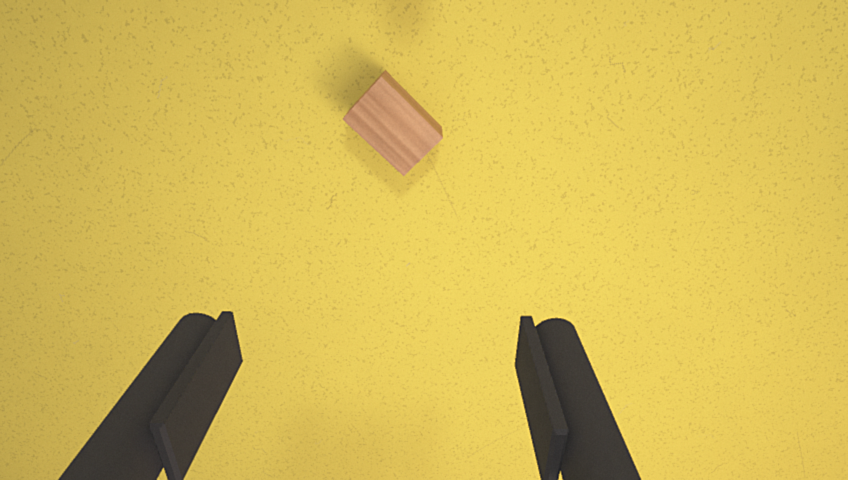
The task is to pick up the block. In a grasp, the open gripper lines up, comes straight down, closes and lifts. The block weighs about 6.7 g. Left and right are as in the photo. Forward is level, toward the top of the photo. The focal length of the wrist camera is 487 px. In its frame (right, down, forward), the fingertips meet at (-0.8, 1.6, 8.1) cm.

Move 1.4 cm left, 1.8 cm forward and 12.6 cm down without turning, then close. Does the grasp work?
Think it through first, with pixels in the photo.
Open fingertips: (310, 88) and (431, 89)
Their height above the table: 0.5 cm
Way in: clear.
The fingers overlap it by 1.1 cm from their tips.
They meet a corner or a slope.
That's too steep for friction to hold.
Answer: No.

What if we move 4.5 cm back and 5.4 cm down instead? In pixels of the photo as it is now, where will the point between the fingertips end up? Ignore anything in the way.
(400, 344)

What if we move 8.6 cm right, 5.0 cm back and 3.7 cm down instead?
(706, 396)

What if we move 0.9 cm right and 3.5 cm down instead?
(429, 240)

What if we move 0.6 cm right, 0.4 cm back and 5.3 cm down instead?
(418, 223)

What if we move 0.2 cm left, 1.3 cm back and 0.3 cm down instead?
(371, 385)
